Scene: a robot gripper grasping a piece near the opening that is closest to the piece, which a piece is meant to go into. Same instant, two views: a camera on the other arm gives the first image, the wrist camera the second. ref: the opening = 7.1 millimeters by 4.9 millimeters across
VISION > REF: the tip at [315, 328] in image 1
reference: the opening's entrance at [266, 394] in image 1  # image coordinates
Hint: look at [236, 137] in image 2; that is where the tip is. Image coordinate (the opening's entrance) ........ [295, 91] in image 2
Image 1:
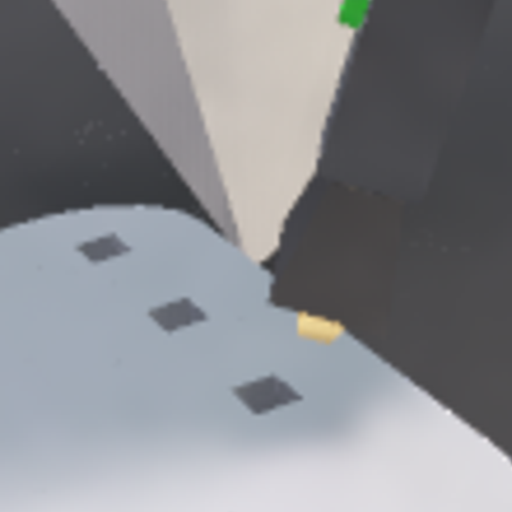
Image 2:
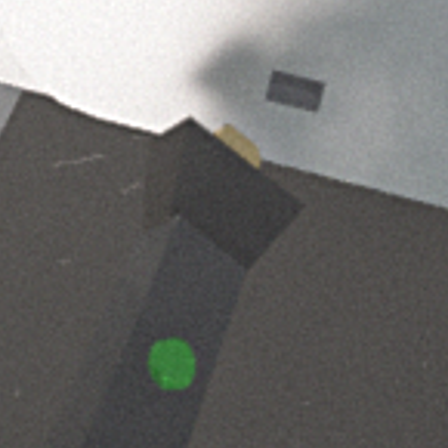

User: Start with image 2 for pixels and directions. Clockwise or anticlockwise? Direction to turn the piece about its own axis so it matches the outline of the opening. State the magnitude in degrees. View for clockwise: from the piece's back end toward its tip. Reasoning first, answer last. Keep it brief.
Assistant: Across its tip, its midline runs from [222, 126] to [251, 148]
Matched to the opening, that would run from [219, 129] to [254, 145]
So it's rolled about 27° clockwise
Answer: 27° anticlockwise
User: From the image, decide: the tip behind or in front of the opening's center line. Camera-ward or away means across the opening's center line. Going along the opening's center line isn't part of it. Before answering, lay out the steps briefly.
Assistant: Image 2: tip at [236, 137], opening at [295, 91]
Image 1: tip at [315, 328], opening at [266, 394]
Let g be the gap along the axis, d the offset away from image 2's camera, and s the offset to the right in image 2
s ≈ -7.4 mm
In image 2 it looks 5.9 mm out along the axis: 0.56 g + 0.83 d + 0.05 s = 5.9
In image 1 it looks 5.0 mm out along the axis: 0.91 g + 0.21 d + 0.37 s = 5.0
Solving: g = 8.0 mm, d = 2.2 mm
Answer: Behind
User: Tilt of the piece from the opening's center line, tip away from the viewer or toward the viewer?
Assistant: Toward
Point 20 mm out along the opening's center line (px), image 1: [233, 195]
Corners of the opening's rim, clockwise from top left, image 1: [229, 389], [274, 373], [303, 398], [256, 415]
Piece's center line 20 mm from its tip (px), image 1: [385, 123]
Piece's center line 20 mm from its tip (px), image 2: [177, 285]
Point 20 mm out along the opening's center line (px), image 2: [300, 196]
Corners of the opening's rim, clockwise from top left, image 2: [272, 69], [326, 82], [317, 113], [264, 100]
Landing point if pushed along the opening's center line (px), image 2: [238, 100]
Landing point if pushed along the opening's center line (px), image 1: [327, 407]
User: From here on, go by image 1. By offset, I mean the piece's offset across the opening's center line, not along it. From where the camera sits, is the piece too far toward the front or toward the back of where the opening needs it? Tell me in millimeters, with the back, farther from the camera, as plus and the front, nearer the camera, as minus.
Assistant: -5.3 mm
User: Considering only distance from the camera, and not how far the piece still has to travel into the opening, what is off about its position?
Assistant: It is too close to the camera
